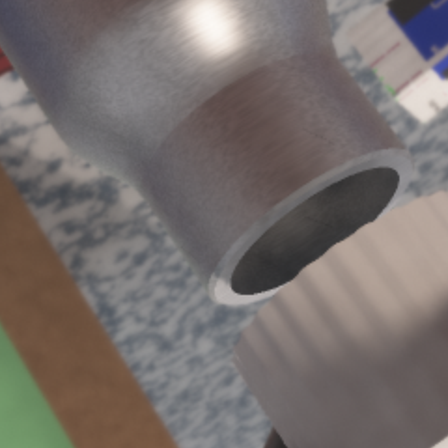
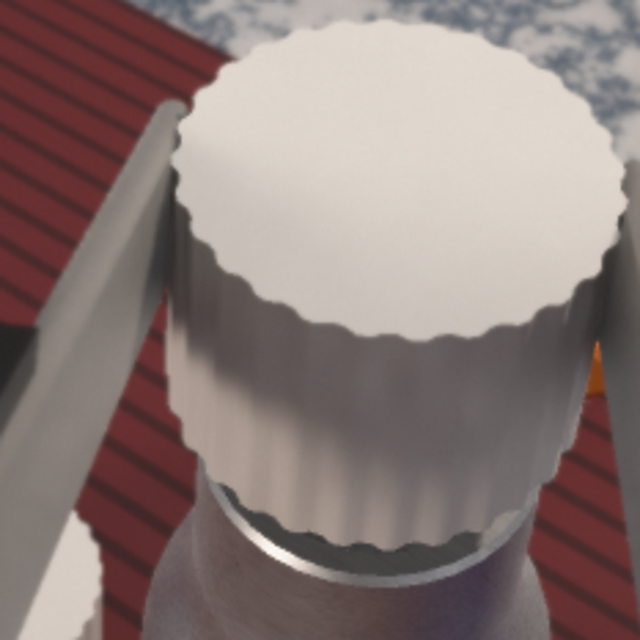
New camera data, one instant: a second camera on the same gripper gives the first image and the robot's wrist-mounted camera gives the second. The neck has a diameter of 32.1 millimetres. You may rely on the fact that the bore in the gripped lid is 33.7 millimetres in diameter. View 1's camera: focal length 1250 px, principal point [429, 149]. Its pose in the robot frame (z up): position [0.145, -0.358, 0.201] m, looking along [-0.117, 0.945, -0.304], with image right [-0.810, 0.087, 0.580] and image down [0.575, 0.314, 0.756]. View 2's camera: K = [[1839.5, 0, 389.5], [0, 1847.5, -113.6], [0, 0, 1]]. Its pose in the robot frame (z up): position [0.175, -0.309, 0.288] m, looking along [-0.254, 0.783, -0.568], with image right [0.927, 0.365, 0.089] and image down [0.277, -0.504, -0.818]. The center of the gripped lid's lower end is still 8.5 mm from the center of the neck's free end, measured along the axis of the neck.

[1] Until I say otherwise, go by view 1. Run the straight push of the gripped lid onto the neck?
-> Yes. It's lined up and straight, so guide it straight on.
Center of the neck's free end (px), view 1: [316, 232]
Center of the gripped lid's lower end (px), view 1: [355, 281]
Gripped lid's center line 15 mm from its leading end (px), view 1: [423, 376]
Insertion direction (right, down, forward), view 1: [-0.58, -0.76, 0.30]
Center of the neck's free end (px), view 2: [373, 429]
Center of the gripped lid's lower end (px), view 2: [375, 368]
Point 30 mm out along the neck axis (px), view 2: [403, 192]
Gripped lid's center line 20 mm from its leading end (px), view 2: [395, 206]
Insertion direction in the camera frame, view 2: [-0.09, 0.82, 0.57]
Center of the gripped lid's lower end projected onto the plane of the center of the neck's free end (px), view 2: [367, 431]
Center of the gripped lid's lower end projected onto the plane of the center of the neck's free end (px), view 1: [318, 229]
